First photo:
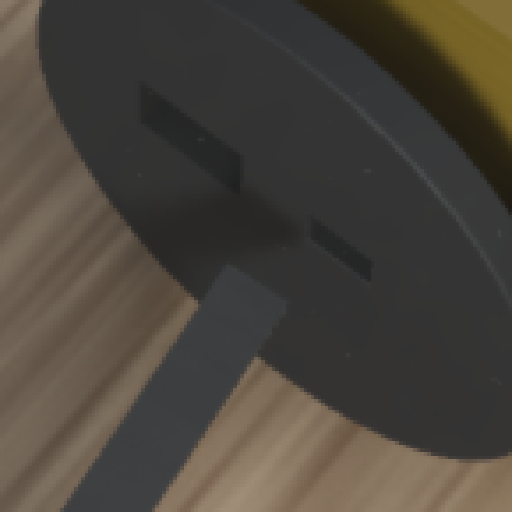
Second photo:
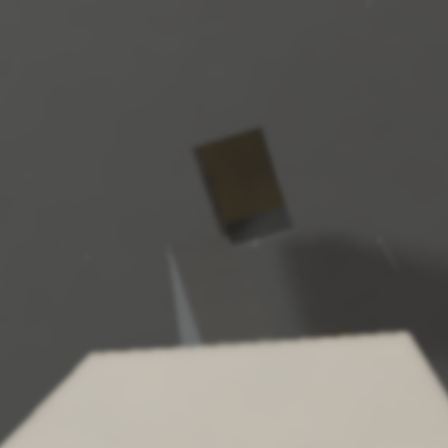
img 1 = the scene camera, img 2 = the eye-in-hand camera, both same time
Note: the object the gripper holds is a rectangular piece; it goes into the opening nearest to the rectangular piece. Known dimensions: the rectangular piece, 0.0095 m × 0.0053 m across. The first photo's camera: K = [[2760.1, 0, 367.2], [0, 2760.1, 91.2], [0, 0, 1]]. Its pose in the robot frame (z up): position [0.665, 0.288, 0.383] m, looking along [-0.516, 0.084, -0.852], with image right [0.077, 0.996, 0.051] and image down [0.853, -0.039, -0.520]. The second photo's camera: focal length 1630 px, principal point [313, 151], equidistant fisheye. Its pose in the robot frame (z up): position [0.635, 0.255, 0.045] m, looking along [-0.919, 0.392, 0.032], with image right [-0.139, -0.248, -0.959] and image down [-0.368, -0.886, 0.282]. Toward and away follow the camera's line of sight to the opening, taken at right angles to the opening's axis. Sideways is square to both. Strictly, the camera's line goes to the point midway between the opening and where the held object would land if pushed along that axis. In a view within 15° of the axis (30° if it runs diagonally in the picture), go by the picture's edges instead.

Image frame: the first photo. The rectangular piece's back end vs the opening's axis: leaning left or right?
right

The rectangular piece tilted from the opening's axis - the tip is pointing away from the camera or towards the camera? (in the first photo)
towards

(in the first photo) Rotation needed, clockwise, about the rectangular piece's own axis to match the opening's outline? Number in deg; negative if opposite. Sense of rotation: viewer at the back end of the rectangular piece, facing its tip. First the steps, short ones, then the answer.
Across its tip, its midline runs from [225, 268] to [287, 307]
Matched to the opening, that would run from [225, 270] to [287, 305]
So it's rolled about 11° clockwise
Answer: -11

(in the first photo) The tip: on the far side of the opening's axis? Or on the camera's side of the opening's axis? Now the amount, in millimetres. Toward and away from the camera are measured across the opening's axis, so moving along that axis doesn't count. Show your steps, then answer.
The first photo: tip at [256, 288], opening at [338, 250]
The second photo: tip at [204, 291], opening at [244, 189]
Let g be the gap along the axis, d the offset away from the first photo's camera, and s the offset to the right in the first photo
s ≈ -4.4 mm
In the first photo it looks 11.0 mm out along the axis: 0.92 g + 0.39 d = 11.0
In the second photo it looks -4.3 mm across the axis (right is positive): 1.0 d + 0.09 s = -4.3
Solving: g = 13.6 mm, d = -3.9 mm
Answer: camera's side, 3.9 mm
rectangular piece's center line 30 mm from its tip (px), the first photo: [129, 478]
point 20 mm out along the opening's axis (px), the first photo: [241, 352]
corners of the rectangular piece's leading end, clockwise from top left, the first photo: [227, 263], [289, 302], [284, 312], [224, 273]
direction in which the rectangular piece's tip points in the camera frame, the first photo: [0.52, -0.78, 0.35]
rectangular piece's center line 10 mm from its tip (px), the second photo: [216, 323]
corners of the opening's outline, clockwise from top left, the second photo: [194, 148], [261, 128], [293, 229], [228, 248]
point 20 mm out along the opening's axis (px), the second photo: [252, 277]
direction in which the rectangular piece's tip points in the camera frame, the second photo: [-0.16, -0.18, 0.97]
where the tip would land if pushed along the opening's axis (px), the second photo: [203, 231]
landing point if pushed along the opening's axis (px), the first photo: [322, 219]

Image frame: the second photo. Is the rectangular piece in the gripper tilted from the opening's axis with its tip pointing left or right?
left
